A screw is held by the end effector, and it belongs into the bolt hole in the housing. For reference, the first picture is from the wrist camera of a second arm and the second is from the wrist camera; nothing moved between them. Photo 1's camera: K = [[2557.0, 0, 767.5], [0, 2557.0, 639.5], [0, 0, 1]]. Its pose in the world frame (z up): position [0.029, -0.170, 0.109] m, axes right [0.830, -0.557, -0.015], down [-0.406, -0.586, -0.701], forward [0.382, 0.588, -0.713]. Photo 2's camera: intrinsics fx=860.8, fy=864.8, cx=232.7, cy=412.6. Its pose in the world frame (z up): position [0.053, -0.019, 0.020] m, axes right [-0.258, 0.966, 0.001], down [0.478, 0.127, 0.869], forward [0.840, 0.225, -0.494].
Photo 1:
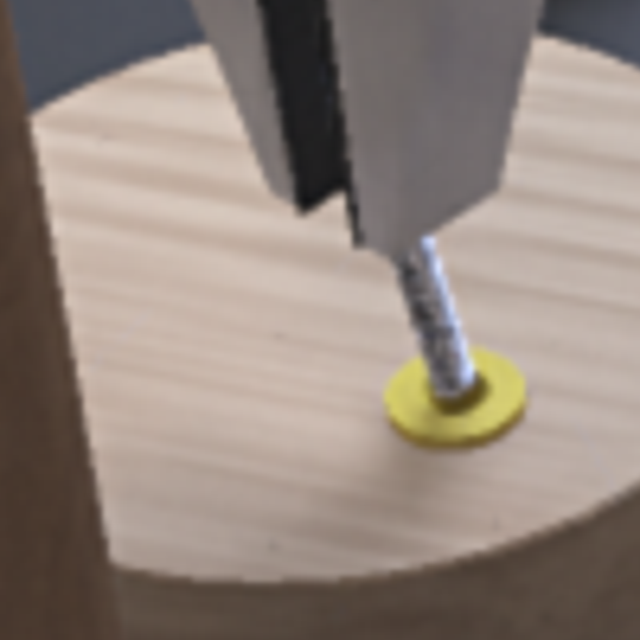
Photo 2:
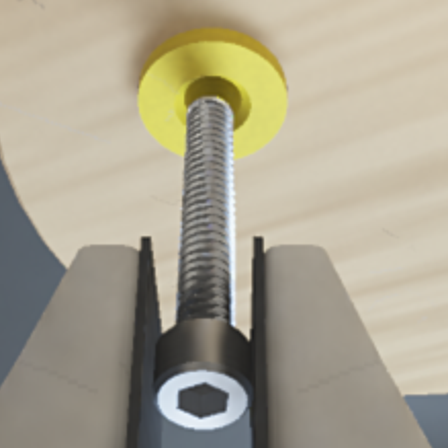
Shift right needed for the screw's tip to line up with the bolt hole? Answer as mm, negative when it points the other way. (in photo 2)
0.2
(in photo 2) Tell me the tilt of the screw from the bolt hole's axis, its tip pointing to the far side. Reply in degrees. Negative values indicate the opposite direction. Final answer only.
10
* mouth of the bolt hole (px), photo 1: (455, 391)
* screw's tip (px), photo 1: (453, 381)
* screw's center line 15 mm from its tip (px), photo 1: (414, 260)
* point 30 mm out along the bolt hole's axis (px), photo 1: (417, 106)
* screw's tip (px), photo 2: (209, 116)
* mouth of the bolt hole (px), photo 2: (212, 106)
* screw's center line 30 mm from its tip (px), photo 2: (202, 391)
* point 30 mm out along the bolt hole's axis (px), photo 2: (207, 418)
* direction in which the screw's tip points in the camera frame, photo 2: [0.00, -0.78, 0.63]
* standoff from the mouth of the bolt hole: 1.4 mm
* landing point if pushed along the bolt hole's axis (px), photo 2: (210, 104)
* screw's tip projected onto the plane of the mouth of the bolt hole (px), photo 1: (455, 393)
